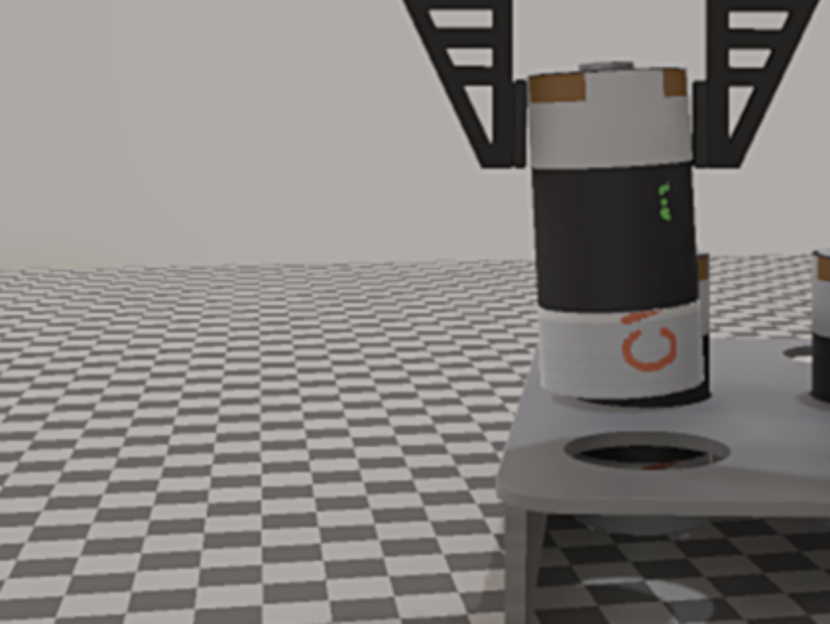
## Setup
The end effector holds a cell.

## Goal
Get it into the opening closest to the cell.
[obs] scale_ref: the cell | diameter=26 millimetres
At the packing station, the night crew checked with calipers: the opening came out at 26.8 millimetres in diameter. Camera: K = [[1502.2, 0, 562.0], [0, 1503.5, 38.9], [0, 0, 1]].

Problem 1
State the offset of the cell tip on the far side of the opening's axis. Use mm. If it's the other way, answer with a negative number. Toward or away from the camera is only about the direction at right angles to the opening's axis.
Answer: -1
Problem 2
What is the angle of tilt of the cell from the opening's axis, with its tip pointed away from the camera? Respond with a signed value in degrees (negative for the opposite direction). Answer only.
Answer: 0
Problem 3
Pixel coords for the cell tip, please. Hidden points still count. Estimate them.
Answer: (622, 383)
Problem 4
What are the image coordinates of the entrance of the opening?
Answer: (647, 449)
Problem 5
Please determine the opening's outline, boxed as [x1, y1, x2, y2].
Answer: [563, 430, 730, 470]
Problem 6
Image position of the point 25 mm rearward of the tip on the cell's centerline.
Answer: (614, 226)
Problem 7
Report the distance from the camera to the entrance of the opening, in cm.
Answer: 24.9 cm
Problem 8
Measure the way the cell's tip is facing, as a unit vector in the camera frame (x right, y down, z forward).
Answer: [0.05, 1.00, -0.04]
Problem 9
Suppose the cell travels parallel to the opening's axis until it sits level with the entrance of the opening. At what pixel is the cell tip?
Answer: (622, 450)
